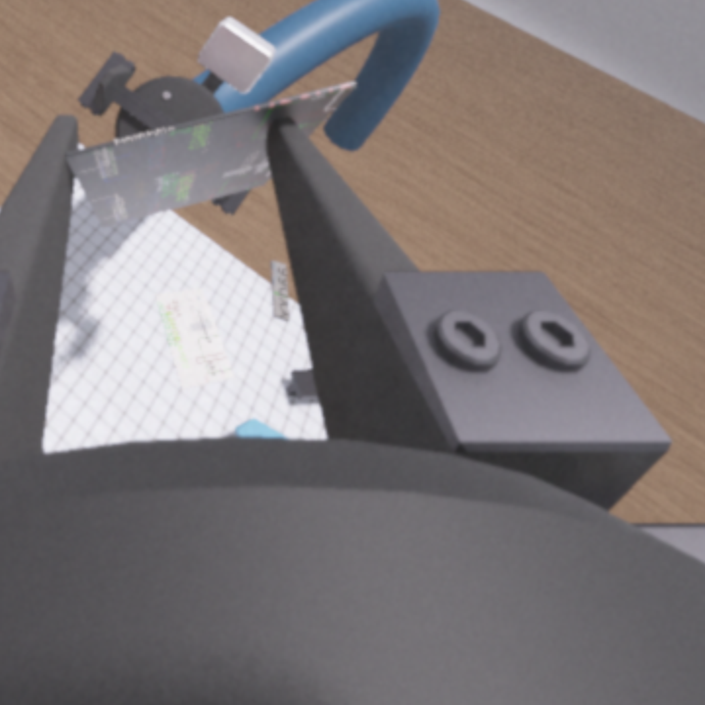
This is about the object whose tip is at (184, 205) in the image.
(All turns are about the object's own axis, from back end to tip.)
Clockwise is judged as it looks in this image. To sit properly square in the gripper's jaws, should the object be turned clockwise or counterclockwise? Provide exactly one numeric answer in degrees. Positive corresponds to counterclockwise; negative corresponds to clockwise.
-14
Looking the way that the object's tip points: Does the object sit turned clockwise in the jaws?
No
